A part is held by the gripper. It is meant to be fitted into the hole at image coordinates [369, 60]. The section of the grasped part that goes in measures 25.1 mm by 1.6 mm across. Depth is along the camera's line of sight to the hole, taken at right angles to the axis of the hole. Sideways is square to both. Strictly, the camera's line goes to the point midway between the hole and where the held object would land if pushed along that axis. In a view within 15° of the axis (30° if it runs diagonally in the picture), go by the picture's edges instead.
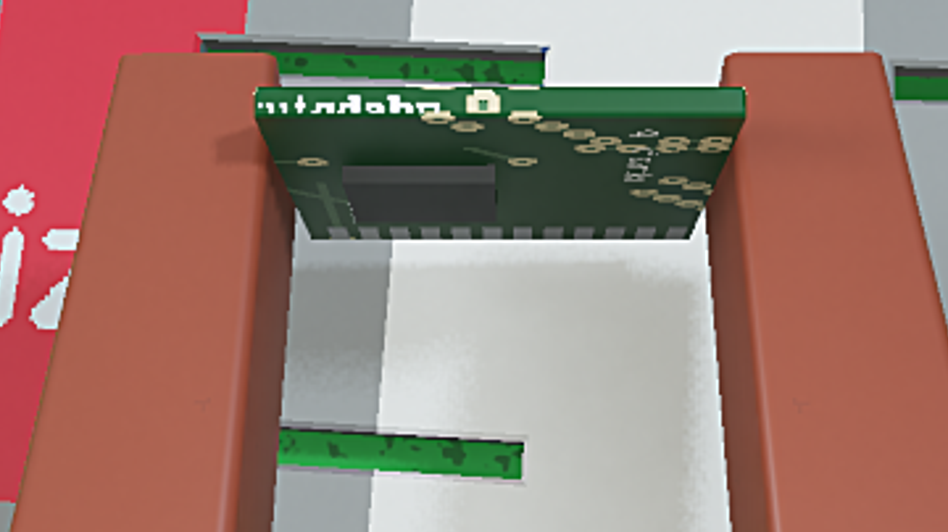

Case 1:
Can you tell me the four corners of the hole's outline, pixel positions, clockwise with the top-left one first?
(200, 37), (545, 51), (543, 83), (195, 69)
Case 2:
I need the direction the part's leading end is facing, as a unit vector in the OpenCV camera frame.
[0.02, 0.35, 0.94]
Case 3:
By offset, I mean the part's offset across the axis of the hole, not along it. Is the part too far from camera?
No
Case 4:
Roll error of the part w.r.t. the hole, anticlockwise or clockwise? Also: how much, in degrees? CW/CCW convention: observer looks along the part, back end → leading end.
anticlockwise, 4 degrees
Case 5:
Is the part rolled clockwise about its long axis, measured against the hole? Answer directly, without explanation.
no
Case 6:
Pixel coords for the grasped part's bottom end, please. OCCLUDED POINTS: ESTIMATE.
(500, 228)
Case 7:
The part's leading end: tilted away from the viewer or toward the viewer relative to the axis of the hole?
away
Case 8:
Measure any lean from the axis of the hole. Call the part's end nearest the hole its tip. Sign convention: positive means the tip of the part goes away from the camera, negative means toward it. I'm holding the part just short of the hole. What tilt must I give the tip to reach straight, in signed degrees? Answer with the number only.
-2
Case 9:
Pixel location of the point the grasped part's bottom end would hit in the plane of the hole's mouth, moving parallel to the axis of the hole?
(507, 252)
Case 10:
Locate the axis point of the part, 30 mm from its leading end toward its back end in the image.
(499, 103)
